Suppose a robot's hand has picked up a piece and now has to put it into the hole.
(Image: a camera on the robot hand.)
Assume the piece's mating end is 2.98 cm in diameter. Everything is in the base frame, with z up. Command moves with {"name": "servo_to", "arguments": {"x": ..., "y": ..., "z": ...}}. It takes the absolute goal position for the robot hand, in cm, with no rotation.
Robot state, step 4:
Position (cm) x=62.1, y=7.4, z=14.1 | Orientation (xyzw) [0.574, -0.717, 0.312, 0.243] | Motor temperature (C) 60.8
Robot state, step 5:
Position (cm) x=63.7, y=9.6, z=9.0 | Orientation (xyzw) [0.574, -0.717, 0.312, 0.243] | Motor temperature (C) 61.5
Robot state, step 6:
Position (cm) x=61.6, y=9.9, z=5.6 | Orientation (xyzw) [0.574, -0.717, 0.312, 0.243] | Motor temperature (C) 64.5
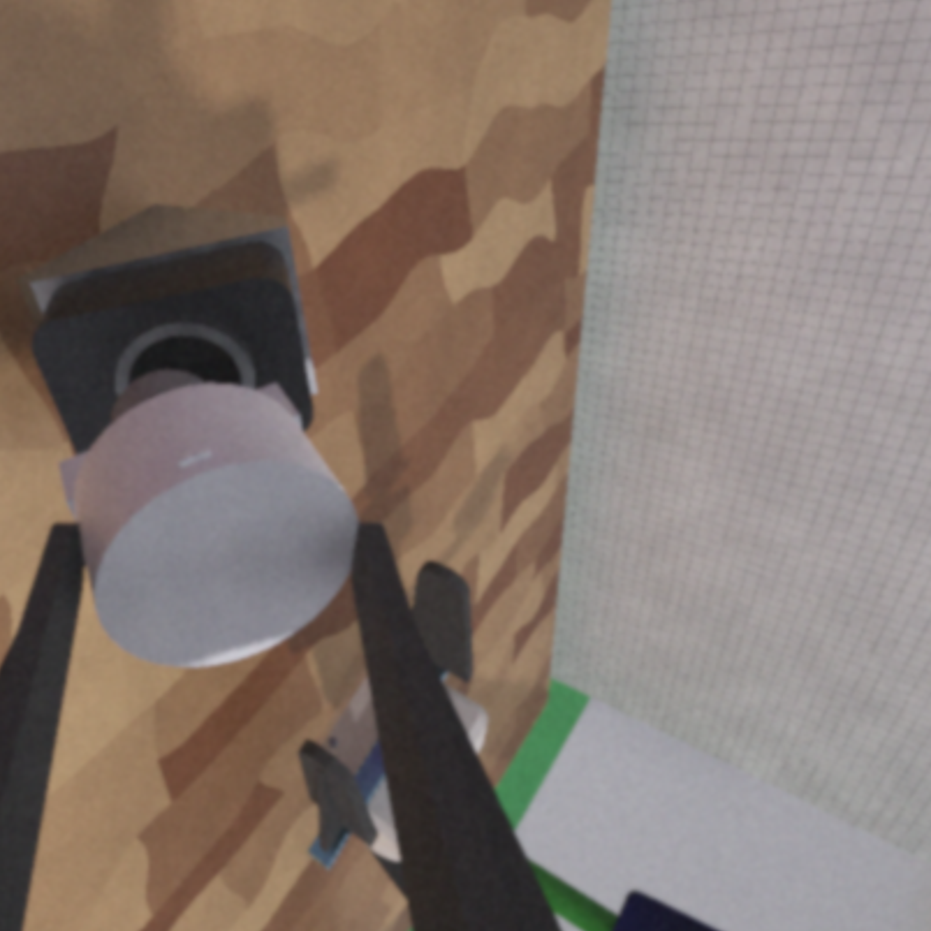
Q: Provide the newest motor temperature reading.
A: 64.5 C
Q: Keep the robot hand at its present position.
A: {"name": "servo_to", "arguments": {"x": 61.6, "y": 9.9, "z": 5.6}}
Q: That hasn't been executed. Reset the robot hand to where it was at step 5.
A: {"name": "servo_to", "arguments": {"x": 63.7, "y": 9.6, "z": 9.0}}
